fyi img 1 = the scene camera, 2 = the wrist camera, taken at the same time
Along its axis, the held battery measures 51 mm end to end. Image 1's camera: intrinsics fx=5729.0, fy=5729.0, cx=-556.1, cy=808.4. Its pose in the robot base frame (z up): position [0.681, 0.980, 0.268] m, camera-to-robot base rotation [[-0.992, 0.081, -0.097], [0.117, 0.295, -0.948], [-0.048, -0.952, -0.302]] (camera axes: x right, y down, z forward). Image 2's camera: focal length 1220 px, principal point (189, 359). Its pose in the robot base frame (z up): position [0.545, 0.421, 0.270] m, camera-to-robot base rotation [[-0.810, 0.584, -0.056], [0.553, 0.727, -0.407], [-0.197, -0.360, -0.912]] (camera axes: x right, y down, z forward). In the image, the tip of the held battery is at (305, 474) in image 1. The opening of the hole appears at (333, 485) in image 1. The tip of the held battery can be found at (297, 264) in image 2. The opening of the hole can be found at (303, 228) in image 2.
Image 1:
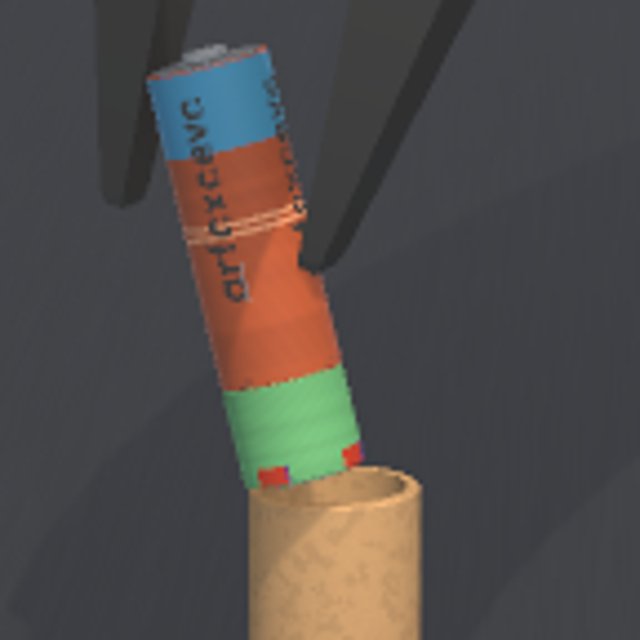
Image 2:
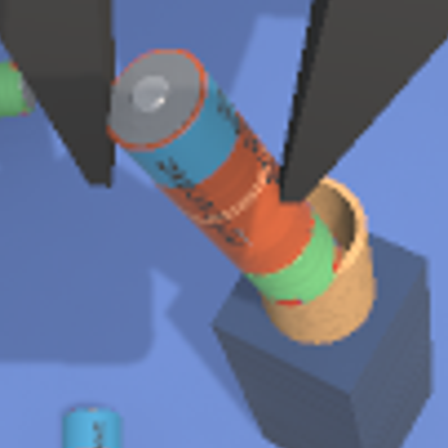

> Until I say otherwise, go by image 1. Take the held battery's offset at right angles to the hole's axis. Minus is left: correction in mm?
3 mm
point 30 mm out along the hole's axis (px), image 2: (279, 129)
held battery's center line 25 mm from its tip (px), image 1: (255, 268)
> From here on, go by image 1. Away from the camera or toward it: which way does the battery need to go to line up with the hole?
away
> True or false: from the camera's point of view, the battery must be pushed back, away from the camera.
True
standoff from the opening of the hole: 3 mm
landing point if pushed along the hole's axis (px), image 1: (305, 501)
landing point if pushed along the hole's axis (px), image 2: (299, 273)
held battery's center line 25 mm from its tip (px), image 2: (234, 191)
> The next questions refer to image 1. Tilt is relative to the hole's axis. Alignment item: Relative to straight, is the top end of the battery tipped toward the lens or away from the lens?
The top end is tipped 5° away from the lens.
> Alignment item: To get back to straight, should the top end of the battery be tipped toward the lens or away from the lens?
The top end should be tipped 5° toward the lens.
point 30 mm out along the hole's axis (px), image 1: (333, 237)
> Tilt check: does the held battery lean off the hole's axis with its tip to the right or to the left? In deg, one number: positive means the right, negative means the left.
13
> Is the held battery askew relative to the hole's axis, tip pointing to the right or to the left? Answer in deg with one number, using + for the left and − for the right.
-13
